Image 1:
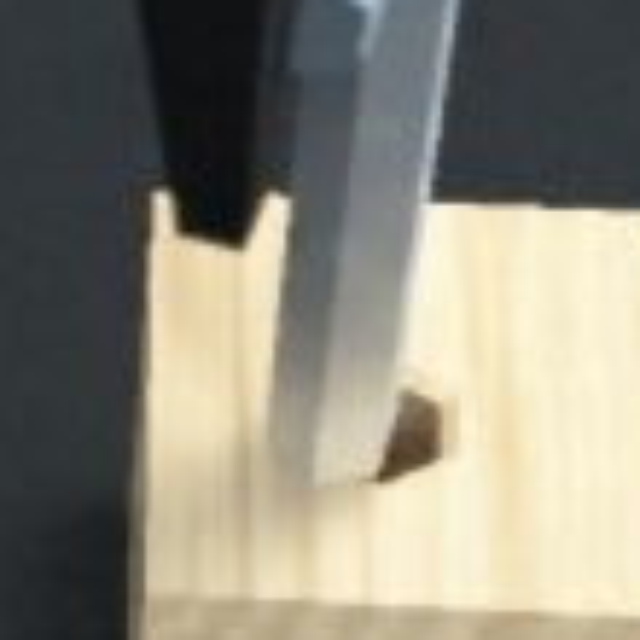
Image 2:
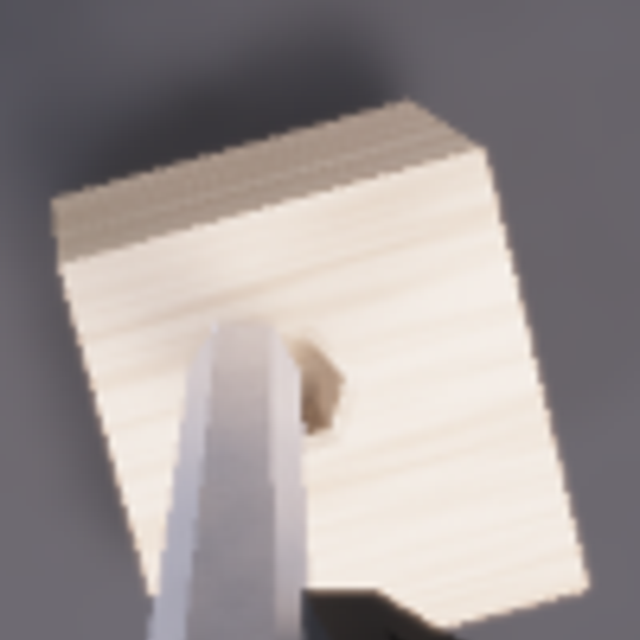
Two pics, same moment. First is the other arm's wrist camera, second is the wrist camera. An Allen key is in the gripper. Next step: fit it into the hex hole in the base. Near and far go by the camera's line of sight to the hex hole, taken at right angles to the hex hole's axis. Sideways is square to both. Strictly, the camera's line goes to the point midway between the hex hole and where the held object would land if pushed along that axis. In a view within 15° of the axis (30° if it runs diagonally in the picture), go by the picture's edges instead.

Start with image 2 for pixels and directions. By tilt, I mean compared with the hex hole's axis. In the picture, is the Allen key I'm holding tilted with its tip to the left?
No
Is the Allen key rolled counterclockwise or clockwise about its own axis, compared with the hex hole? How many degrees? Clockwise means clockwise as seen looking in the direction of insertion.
Clockwise, 16°
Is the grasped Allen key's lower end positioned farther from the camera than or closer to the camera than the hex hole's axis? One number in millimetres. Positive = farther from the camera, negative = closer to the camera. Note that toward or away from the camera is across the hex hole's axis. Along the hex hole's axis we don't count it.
-4.6
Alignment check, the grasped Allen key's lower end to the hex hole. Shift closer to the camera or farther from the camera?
Farther
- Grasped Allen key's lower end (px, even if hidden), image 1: (329, 435)
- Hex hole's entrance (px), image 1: (381, 418)
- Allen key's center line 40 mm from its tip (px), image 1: (371, 103)
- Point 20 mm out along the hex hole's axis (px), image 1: (407, 236)
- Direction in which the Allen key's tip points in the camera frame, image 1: [0.02, 0.57, 0.82]
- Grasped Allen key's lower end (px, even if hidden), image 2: (243, 368)
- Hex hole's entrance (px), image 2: (292, 394)
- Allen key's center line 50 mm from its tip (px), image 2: (235, 551)
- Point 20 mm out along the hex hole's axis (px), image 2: (322, 453)
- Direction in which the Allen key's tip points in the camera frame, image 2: [0.12, -0.23, 0.97]
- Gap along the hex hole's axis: 2.2 mm
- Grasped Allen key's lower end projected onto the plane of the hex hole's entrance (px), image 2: (241, 363)
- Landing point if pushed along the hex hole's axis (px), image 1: (327, 454)
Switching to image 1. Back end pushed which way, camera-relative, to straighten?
Away from the camera.
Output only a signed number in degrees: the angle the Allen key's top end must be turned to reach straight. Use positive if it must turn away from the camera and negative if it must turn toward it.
7
